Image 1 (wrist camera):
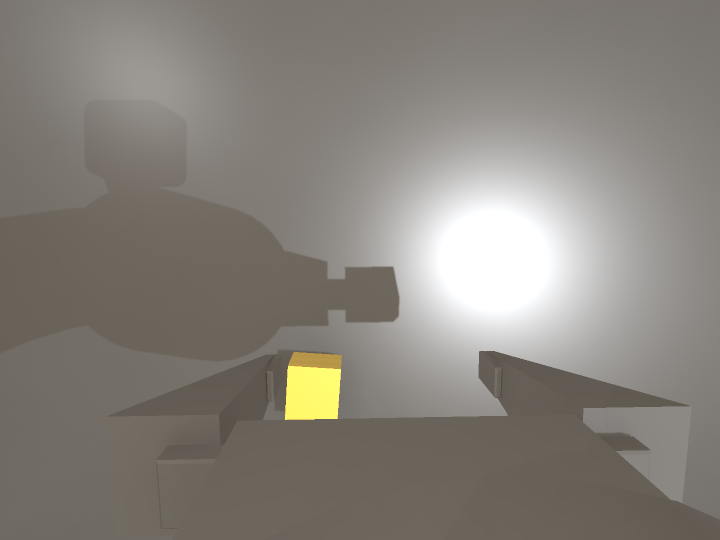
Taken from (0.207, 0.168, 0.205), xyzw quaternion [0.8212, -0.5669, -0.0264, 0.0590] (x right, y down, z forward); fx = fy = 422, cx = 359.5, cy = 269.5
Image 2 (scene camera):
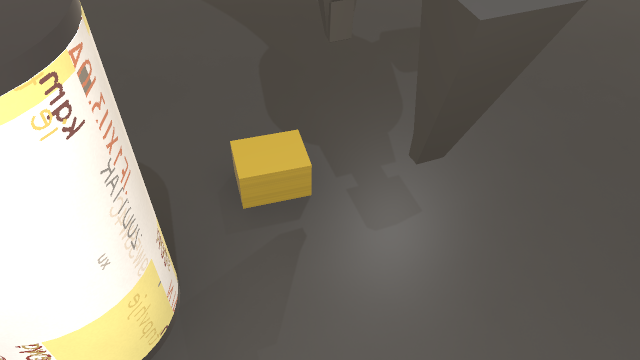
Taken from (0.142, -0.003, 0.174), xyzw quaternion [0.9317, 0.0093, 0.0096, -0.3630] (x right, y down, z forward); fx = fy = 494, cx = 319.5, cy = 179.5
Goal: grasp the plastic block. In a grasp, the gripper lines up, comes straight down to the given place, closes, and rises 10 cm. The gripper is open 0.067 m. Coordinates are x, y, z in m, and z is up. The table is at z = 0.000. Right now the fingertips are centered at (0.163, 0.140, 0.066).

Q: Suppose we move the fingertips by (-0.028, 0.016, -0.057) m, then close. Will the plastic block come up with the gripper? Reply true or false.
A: true
